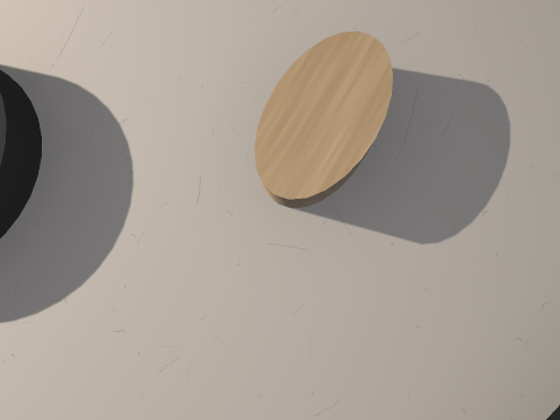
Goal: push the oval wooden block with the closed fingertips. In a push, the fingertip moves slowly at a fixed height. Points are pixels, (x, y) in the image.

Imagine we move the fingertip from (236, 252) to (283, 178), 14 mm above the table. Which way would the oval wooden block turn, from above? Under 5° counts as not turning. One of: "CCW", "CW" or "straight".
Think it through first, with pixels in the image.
In the image, it goes mostly up.
The center of mass is at (323, 121).
The push's line passes through the center of mass.
Pushing up, through the center of mass, slides it with almost no turn.
Answer: straight
